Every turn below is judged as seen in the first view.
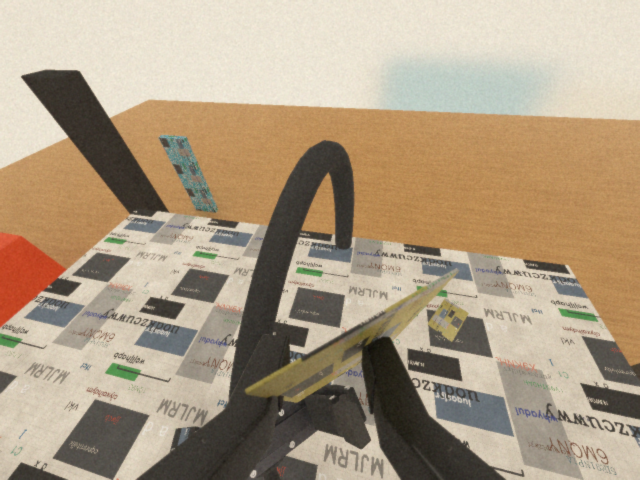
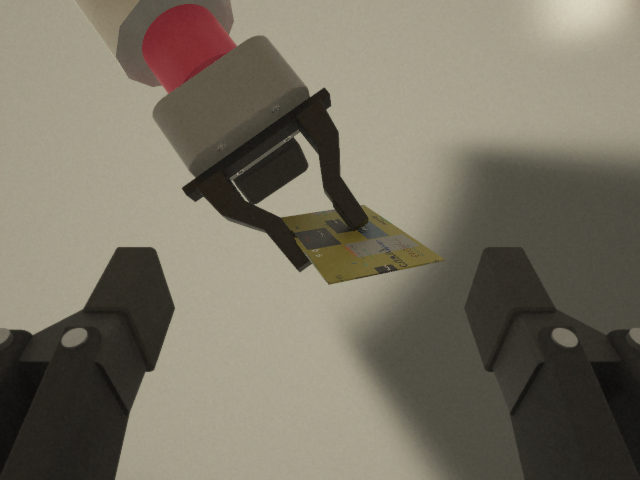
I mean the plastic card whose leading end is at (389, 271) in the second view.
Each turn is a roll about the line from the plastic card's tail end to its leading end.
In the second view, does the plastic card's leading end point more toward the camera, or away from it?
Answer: toward
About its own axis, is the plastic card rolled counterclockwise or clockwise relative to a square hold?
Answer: counterclockwise
